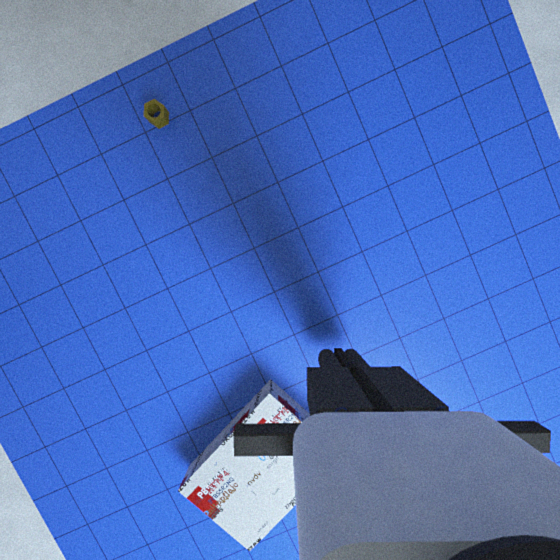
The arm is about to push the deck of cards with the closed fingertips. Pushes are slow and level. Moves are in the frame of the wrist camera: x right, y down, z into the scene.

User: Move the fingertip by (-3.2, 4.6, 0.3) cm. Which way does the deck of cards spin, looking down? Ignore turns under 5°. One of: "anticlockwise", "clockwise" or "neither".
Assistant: neither

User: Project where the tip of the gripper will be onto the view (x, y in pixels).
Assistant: (289, 424)

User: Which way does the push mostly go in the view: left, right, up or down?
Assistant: down
